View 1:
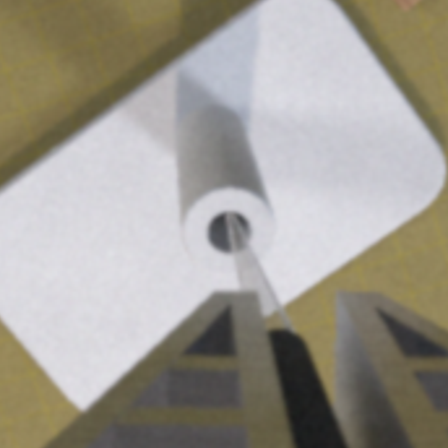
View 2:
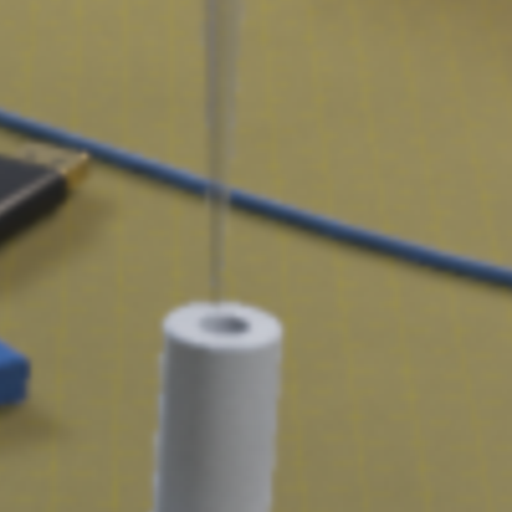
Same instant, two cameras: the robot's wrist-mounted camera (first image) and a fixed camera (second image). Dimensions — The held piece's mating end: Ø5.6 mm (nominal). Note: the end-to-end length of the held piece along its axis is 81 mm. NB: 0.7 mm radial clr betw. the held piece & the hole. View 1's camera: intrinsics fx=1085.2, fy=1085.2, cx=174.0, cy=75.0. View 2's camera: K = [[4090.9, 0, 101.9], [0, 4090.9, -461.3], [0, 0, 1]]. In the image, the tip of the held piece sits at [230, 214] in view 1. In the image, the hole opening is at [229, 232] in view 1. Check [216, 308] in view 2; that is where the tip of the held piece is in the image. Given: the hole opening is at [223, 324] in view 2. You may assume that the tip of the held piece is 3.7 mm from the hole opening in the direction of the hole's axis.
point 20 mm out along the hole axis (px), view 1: [239, 286]
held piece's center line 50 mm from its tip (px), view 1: [283, 372]
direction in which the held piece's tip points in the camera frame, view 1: [-0.06, -0.20, 0.98]
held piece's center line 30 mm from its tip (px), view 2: [221, 76]
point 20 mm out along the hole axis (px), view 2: [233, 172]
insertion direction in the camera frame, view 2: [-0.06, 0.98, 0.20]
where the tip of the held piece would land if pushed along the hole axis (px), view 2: [214, 337]
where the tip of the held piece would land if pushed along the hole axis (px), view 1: [228, 205]
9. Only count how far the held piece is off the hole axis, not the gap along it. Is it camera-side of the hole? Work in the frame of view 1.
Yes.
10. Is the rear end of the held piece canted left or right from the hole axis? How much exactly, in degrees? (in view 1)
right, 2°
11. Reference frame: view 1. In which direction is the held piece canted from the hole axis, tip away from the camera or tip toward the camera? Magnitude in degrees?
away, 1°
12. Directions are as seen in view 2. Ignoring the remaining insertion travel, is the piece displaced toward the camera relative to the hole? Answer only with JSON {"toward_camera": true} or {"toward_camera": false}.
{"toward_camera": true}
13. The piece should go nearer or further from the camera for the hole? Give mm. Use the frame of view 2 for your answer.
Further, 4 mm.
